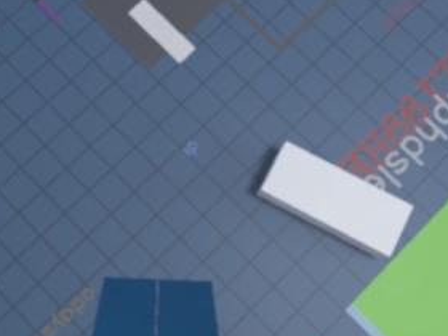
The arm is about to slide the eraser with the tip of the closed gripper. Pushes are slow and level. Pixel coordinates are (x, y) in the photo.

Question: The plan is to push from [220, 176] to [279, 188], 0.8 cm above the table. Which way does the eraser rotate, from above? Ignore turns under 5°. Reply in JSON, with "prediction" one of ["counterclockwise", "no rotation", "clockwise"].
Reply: {"prediction": "no rotation"}
